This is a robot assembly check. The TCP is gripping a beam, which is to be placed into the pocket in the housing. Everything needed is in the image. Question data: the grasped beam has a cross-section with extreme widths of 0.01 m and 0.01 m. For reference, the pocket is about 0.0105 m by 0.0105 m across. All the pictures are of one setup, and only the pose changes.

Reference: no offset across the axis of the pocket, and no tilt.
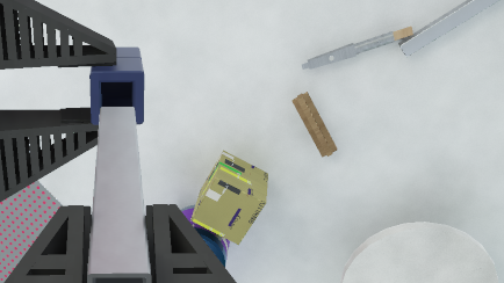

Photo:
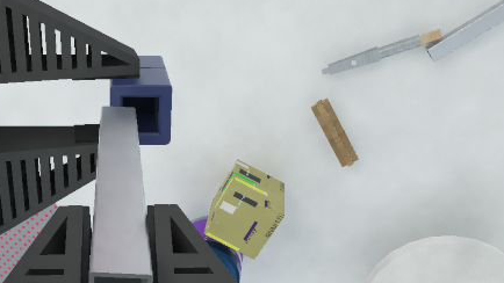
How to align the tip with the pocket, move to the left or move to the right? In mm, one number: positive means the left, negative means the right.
-6.8
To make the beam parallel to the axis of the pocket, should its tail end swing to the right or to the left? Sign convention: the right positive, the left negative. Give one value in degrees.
0.0
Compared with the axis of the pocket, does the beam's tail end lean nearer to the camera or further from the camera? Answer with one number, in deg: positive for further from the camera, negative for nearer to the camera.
0.0
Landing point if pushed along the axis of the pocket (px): [117, 123]

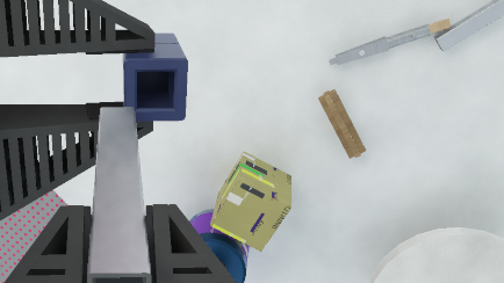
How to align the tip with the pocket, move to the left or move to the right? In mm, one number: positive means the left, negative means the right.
-11.9
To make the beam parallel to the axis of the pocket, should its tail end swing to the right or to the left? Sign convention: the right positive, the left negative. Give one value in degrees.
0.0
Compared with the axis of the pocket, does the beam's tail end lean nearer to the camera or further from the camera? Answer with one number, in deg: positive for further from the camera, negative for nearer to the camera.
0.0
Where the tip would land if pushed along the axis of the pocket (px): [117, 123]

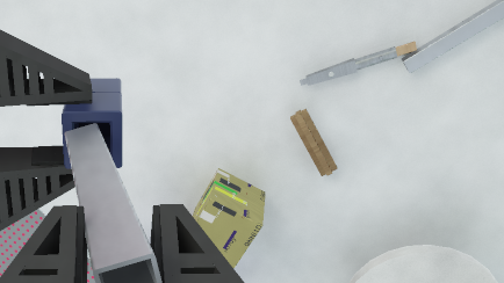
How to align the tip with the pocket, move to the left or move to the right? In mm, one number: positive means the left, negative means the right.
-2.1
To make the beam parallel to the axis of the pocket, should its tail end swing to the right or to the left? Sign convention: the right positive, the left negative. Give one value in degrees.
-6.4
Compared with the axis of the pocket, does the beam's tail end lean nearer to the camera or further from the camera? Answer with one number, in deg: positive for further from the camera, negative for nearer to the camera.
-5.8
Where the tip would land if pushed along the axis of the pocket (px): [85, 141]

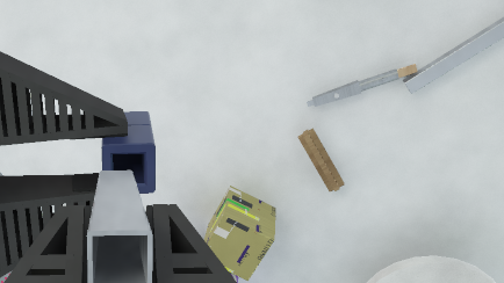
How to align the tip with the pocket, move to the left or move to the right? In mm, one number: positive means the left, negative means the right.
-4.1
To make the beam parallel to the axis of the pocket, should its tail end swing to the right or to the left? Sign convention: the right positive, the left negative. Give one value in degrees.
-0.8
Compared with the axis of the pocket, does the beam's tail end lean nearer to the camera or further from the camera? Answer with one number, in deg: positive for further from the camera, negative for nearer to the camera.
-14.5
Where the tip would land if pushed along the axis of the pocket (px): [116, 164]

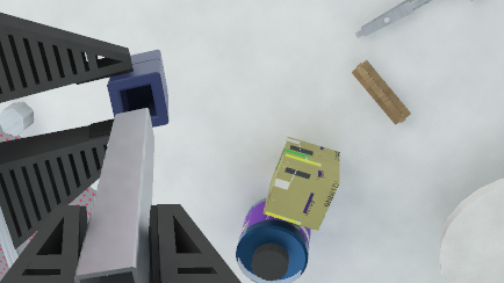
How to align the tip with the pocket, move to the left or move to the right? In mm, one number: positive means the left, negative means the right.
0.0
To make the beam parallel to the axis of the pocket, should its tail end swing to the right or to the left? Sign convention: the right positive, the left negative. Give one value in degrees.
0.0
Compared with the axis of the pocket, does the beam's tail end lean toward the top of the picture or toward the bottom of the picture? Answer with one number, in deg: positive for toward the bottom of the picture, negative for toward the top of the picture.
0.0
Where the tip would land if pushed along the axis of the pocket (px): [138, 103]

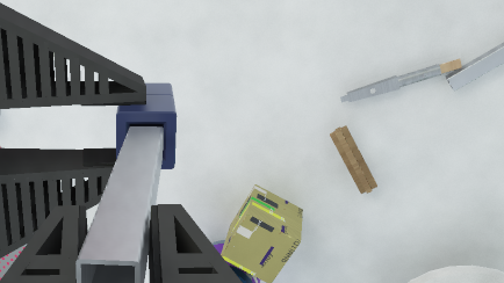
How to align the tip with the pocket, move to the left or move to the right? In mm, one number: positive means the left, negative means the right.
0.0
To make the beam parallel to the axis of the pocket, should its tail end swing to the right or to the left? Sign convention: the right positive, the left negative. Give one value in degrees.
+3.6
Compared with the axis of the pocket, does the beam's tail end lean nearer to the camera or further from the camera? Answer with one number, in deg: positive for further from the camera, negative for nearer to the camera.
-2.9
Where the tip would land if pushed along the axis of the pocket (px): [146, 141]

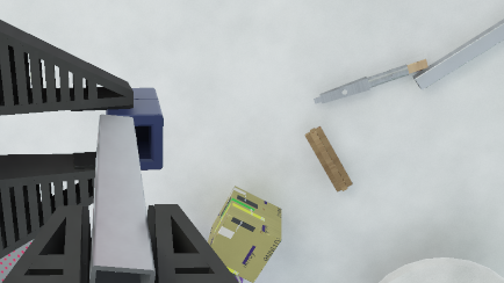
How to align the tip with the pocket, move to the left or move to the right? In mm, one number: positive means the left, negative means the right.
-5.7
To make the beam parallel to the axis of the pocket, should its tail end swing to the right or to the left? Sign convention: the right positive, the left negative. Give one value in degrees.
-0.6
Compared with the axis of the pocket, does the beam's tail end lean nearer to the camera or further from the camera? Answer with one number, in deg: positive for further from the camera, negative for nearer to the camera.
+0.7
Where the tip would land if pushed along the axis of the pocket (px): [115, 125]
